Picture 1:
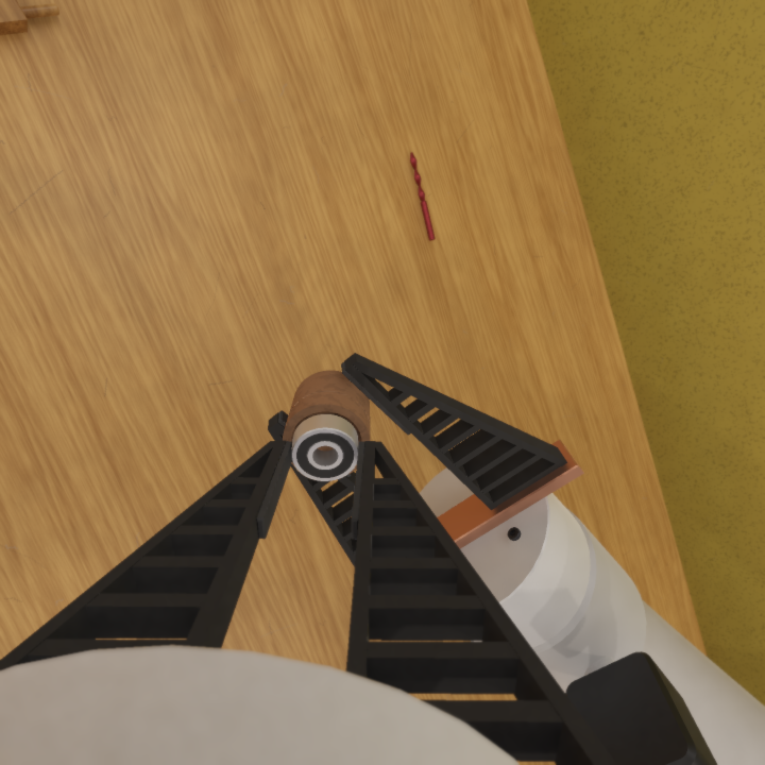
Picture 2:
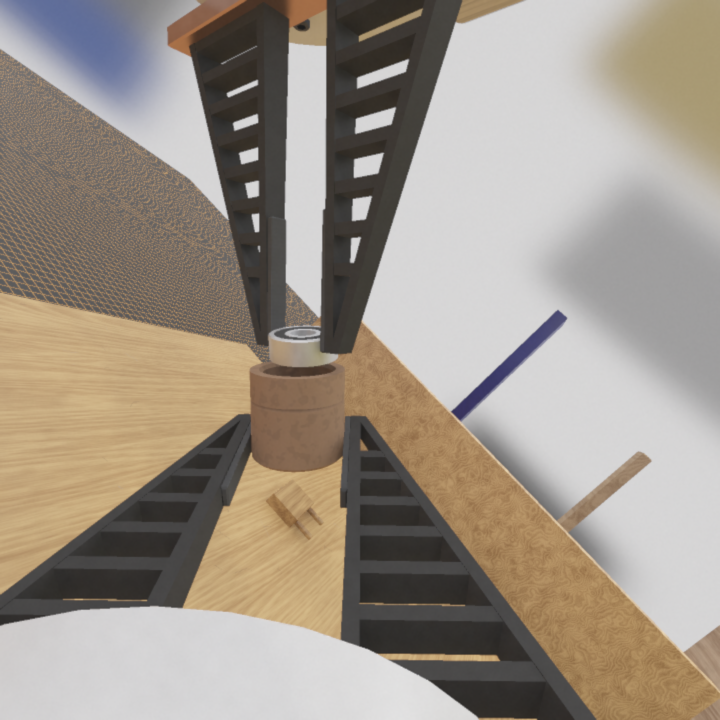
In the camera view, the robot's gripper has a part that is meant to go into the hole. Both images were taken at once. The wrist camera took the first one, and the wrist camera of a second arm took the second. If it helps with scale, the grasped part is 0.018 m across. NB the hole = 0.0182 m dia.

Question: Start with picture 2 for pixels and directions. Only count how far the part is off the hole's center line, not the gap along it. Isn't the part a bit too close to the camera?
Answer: No
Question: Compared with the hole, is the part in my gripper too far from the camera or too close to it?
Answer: It's too far from the camera.
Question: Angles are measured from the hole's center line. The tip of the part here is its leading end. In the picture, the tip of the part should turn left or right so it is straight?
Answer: left
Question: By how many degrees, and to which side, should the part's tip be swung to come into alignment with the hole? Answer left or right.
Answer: 2 degrees, left
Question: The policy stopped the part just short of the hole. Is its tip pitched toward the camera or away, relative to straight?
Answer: Its tip is pitched away from the camera.
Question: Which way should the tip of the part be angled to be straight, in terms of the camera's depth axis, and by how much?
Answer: Toward the camera, 6°
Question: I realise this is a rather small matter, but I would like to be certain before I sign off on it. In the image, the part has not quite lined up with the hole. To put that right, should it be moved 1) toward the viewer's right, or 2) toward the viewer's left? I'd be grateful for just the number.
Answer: 2
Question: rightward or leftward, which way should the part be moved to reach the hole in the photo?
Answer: leftward
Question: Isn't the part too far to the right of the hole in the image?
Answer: Yes
